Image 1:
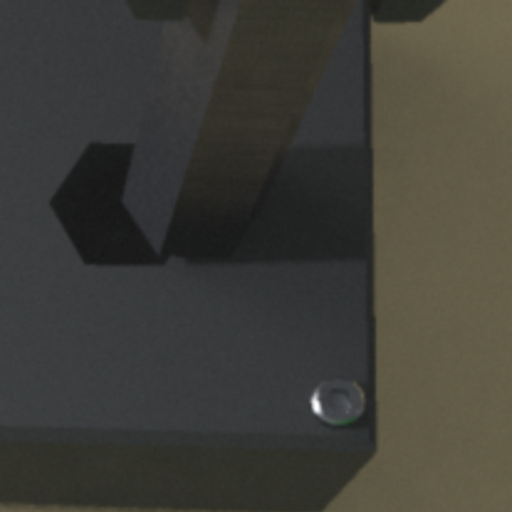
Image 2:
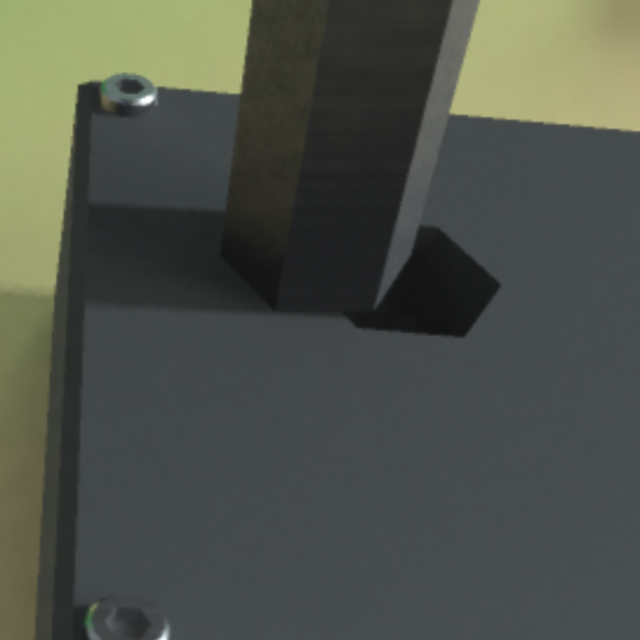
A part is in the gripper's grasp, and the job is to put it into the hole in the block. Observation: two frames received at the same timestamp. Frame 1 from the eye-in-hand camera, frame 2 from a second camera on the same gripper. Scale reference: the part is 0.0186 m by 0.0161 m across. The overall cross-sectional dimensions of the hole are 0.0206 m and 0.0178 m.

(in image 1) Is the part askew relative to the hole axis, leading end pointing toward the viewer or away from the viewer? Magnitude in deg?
Toward, 5°
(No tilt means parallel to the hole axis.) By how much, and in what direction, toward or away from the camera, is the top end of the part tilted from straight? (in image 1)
5° away from the camera
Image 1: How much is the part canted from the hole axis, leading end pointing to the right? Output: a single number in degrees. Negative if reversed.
-4
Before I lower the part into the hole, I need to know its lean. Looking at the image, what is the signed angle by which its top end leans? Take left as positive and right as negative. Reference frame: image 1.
-4°
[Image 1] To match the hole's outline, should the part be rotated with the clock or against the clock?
with
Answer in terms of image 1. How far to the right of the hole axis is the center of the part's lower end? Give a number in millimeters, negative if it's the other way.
9
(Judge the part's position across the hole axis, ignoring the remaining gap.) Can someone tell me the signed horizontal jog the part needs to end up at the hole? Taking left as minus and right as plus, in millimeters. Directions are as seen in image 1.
-9 mm
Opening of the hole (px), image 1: [126, 203]
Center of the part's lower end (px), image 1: [192, 202]
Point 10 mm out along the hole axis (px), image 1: [131, 159]
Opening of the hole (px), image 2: [399, 275]
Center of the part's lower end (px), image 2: [315, 255]
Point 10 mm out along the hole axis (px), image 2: [430, 186]
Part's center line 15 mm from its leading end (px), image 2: [341, 121]
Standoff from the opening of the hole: 1 mm
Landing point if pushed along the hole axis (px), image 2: [312, 264]
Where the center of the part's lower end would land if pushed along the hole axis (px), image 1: [191, 207]
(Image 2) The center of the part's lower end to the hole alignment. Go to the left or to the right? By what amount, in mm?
Right, 8 mm
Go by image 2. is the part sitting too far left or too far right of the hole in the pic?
too far left
